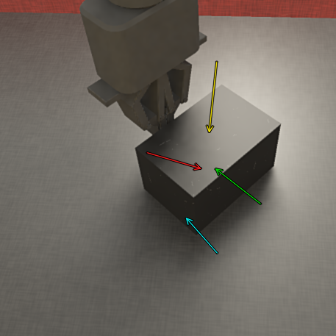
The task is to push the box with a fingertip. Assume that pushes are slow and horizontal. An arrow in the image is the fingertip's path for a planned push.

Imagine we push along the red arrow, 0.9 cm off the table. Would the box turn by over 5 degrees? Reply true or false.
false
